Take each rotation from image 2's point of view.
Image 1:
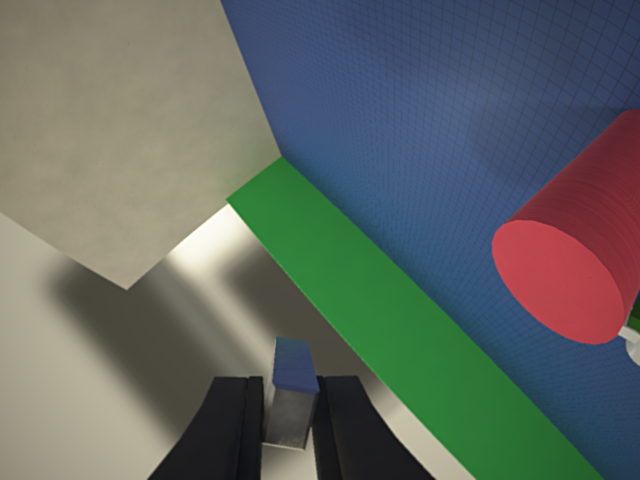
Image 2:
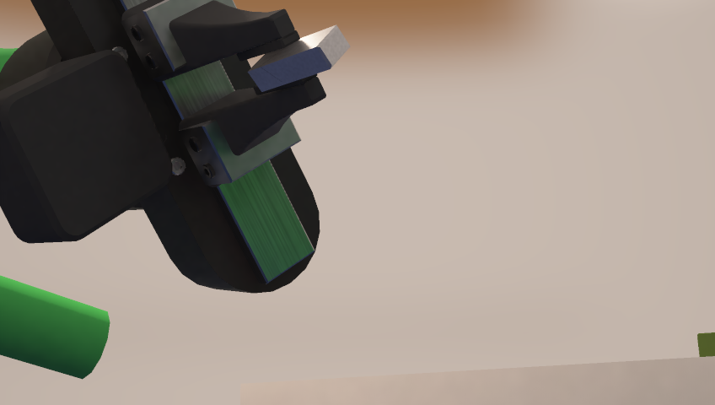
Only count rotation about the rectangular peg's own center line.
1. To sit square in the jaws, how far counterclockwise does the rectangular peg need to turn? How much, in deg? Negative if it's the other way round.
-12
